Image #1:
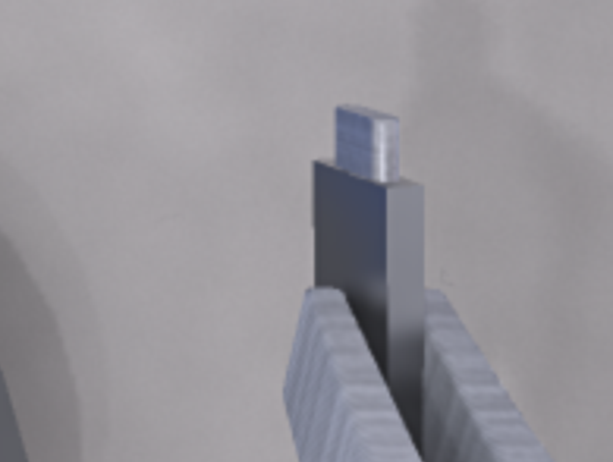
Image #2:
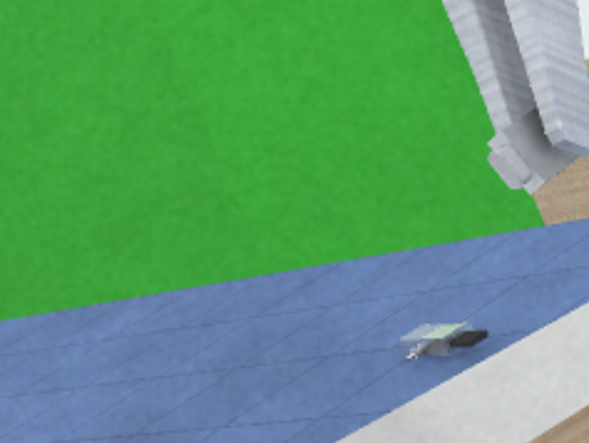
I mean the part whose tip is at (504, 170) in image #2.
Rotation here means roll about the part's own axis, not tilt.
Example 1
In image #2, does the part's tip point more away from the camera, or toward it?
toward
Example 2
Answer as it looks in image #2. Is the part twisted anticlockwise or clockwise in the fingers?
anticlockwise
